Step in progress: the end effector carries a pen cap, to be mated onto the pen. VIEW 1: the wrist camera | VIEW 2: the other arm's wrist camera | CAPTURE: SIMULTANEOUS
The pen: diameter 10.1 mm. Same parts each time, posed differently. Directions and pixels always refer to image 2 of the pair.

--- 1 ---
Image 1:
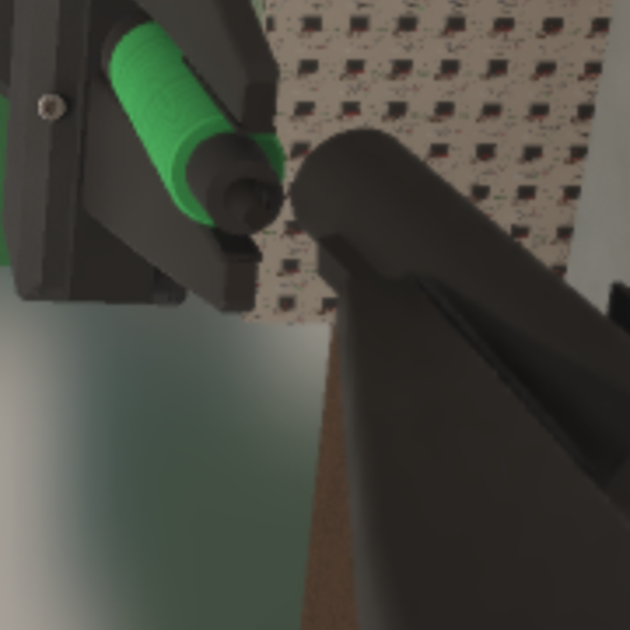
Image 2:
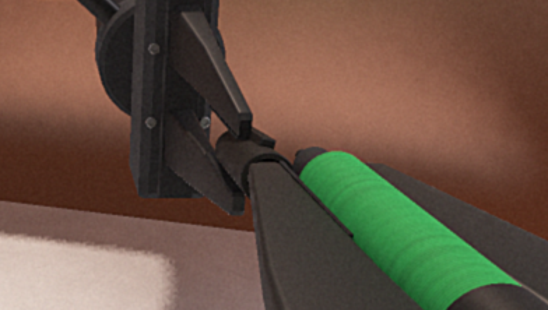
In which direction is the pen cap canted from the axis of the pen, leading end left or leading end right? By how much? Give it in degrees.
Left, 7 degrees
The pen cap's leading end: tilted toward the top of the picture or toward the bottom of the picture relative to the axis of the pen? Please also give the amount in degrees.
Up, 11 degrees
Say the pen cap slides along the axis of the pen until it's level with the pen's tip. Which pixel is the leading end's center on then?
[274, 186]

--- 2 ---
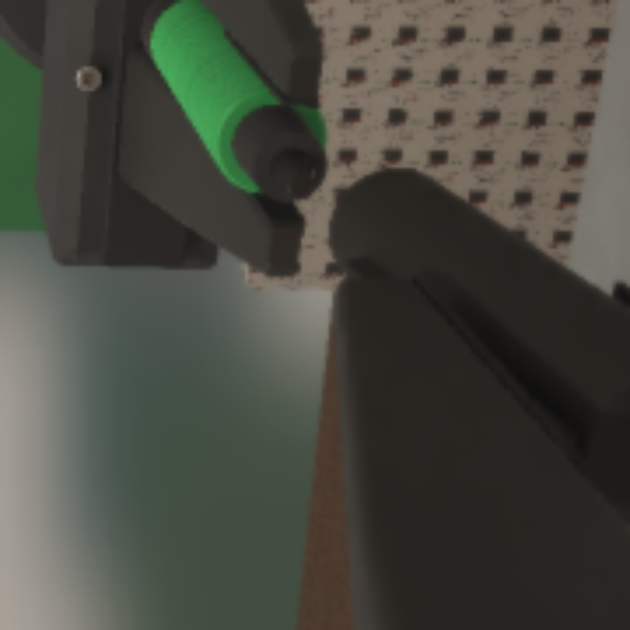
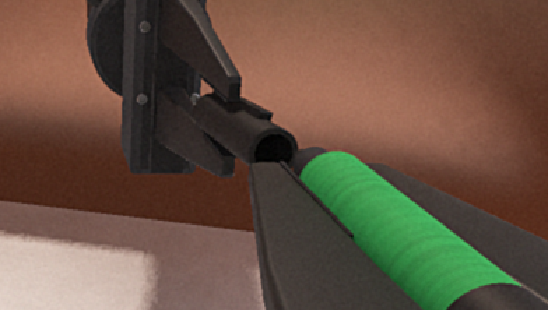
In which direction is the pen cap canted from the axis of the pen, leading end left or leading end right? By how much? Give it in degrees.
Right, 3 degrees
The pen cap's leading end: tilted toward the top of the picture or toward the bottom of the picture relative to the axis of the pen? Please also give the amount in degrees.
Up, 5 degrees
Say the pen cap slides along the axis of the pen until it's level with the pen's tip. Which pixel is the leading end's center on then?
[295, 175]

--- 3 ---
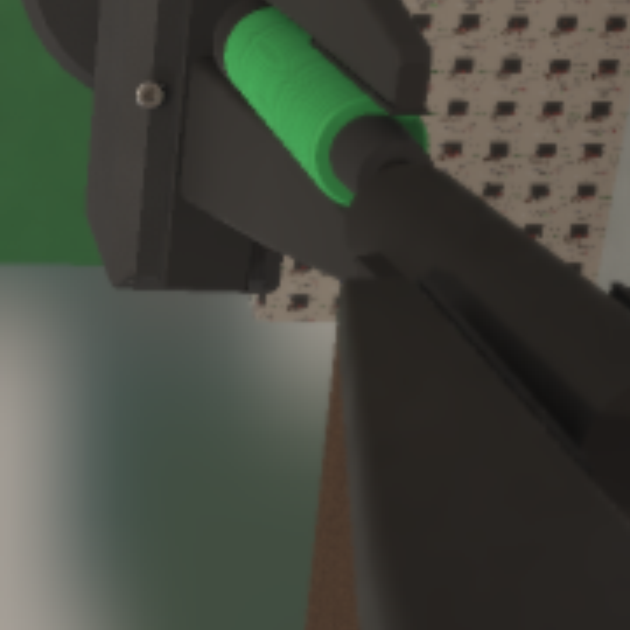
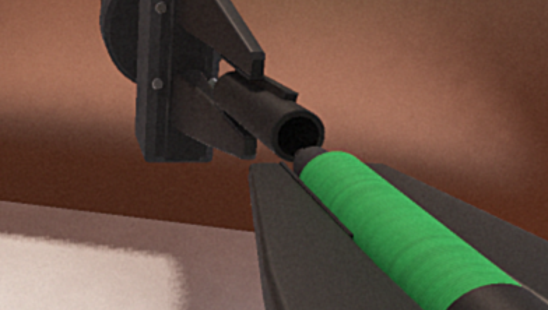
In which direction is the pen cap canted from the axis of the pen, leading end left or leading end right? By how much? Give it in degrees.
Right, 1 degree
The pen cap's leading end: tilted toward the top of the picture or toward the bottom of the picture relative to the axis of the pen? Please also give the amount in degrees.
Up, 2 degrees
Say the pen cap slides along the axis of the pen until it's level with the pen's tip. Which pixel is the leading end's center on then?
[307, 144]

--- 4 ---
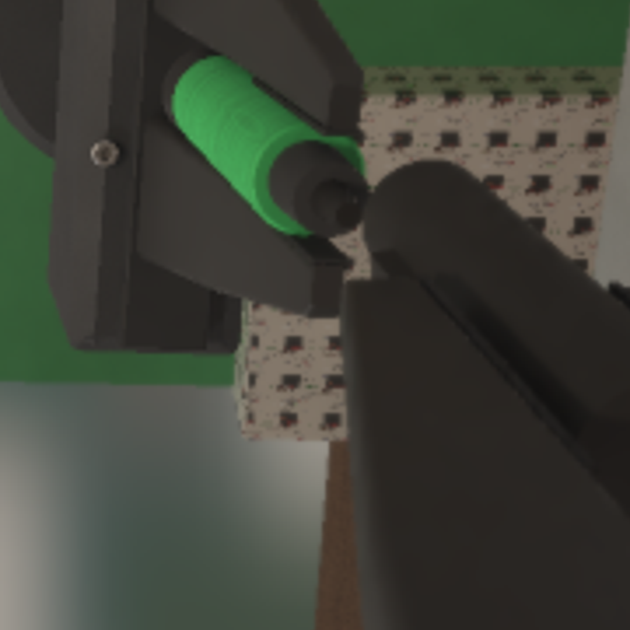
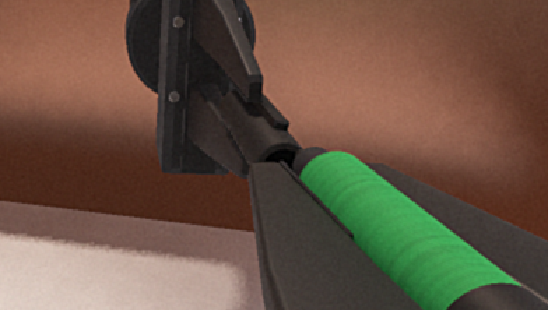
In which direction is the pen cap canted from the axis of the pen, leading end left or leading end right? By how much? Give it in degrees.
Left, 4 degrees
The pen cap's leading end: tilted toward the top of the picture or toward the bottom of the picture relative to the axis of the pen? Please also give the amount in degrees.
0 degrees
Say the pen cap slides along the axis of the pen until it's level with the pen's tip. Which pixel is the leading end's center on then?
[292, 178]
